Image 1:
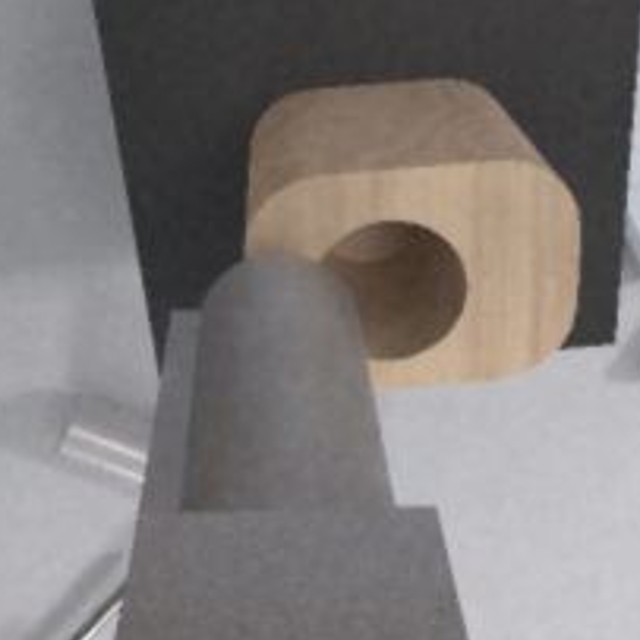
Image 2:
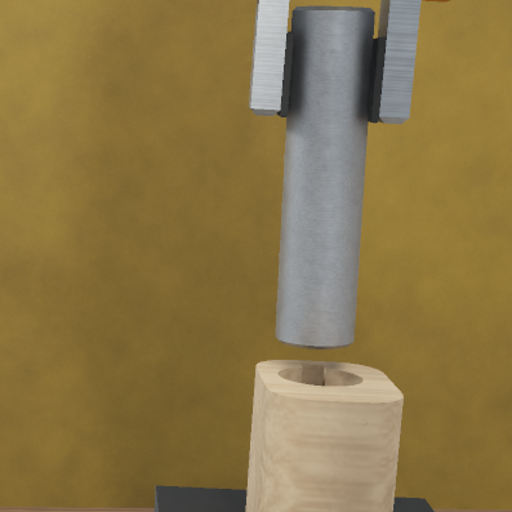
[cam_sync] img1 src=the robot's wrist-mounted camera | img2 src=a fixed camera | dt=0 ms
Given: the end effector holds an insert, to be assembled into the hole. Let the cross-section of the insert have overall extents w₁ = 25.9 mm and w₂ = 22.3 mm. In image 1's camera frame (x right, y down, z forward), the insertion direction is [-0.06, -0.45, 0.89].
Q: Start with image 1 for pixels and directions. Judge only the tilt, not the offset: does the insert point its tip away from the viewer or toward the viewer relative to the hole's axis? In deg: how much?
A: Toward, 1.3°
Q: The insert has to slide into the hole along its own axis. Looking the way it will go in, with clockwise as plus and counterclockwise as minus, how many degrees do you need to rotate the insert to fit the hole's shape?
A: -4.2°
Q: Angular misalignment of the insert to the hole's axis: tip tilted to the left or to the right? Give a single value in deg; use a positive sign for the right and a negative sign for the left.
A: -0.5
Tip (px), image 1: [279, 321]
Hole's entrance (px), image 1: [389, 293]
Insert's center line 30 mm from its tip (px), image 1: [284, 452]
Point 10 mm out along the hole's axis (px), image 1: [397, 325]
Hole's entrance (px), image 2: [320, 376]
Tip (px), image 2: [314, 341]
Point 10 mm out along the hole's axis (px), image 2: [323, 340]
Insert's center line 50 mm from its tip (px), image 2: [324, 165]
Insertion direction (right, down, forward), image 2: [-0.05, 0.98, 0.18]
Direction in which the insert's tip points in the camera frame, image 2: [-0.03, 0.98, 0.19]
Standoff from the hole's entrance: 6.4 mm
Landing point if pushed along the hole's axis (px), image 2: [312, 363]
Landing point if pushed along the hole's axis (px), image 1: [279, 301]
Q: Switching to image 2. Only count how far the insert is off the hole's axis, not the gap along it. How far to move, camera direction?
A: 16.2 mm toward the camera.
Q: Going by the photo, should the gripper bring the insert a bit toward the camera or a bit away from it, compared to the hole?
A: A bit toward the camera, 16.2 mm.
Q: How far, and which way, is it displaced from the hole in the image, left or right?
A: 2.4 mm left
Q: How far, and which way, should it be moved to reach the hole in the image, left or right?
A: 2.4 mm right
